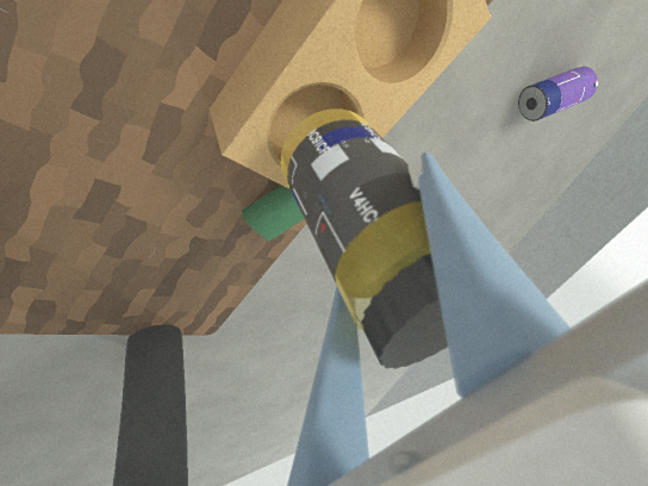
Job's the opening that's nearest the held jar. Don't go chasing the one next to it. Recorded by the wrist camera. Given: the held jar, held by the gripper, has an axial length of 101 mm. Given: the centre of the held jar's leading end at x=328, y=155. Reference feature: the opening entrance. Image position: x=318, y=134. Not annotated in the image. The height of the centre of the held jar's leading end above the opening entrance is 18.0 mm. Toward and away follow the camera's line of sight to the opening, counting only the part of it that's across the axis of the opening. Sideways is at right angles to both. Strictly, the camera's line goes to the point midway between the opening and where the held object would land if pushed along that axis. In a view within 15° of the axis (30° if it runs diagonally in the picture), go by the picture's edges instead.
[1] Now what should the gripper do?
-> Shift the held jar 1.9 mm right and 0.9 mm to the near side. Then push it straight in.

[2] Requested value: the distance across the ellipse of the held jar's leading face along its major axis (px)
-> 90 px

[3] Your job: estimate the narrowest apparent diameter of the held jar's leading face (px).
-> 73 px

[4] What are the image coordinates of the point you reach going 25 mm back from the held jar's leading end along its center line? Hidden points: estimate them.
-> x=347, y=182

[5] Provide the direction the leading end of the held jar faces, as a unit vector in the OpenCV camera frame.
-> [-0.43, -0.65, 0.63]

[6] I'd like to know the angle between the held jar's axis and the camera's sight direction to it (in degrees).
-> 37.5 degrees

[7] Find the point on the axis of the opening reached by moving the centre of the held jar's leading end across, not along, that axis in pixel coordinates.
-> x=330, y=151

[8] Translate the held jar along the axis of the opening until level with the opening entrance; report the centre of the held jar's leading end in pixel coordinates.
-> x=316, y=138
